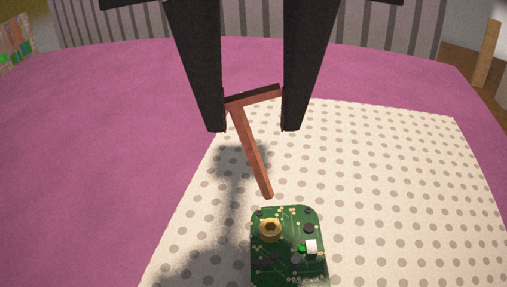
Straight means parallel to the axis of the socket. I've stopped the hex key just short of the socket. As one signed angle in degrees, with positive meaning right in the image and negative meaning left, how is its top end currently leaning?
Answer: -14.0°

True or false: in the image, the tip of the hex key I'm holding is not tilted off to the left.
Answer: True

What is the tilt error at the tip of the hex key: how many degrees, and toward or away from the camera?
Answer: 3.9° toward the camera
